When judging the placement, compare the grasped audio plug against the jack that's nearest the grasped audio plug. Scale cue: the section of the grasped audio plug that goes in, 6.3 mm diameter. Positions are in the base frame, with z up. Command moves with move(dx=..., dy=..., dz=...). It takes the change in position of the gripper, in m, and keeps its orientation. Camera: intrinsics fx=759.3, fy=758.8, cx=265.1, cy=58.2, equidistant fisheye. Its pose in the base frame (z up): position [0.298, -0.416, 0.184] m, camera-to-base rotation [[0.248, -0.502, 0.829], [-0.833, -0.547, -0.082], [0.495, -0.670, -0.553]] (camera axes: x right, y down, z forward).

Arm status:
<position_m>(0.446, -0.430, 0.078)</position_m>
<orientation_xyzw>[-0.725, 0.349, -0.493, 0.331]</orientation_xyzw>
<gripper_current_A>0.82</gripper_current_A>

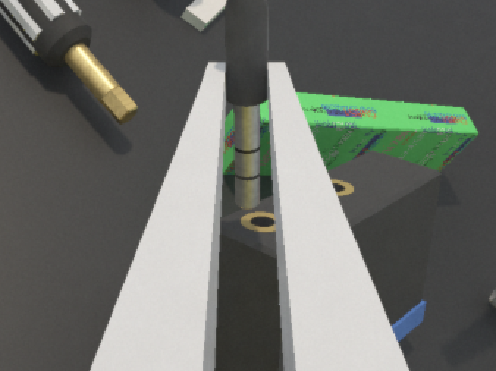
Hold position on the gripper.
move(dx=0.000, dy=0.000, dz=0.000)
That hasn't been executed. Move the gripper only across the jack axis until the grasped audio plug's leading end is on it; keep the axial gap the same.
move(dx=0.003, dy=-0.004, dz=0.001)
